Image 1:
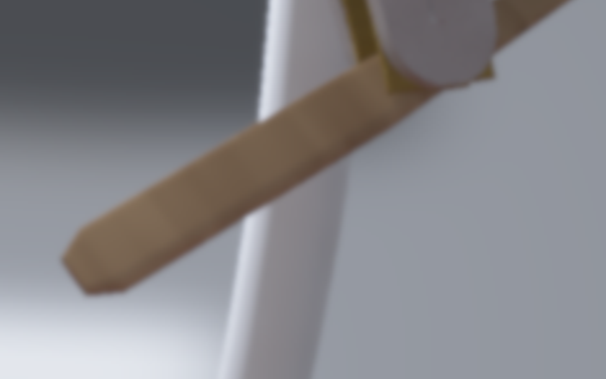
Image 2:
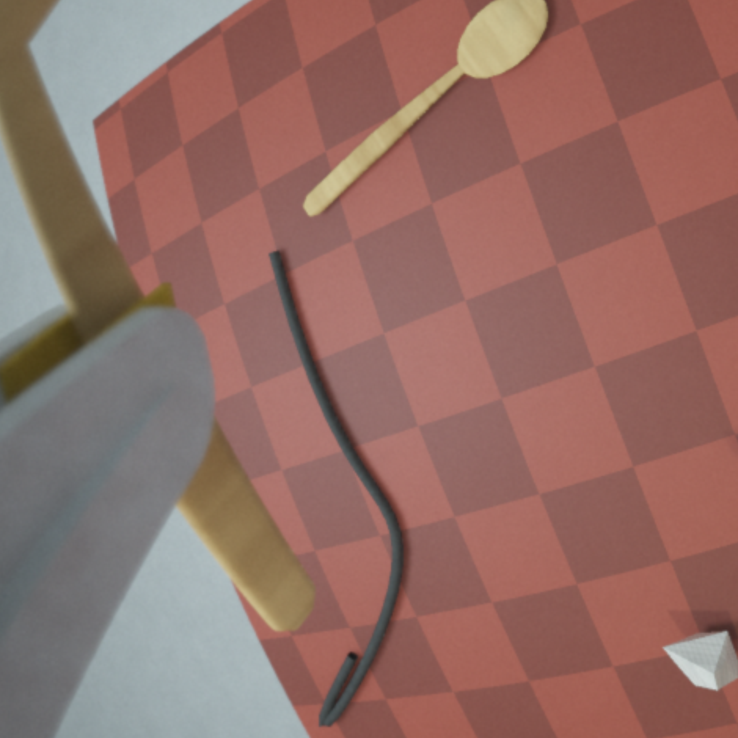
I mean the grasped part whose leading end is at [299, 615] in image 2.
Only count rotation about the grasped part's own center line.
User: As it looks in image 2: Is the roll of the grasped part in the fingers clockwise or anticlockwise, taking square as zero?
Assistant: clockwise
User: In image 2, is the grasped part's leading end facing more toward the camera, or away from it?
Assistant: away
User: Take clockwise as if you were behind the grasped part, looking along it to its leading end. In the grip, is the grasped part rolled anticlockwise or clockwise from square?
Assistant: clockwise
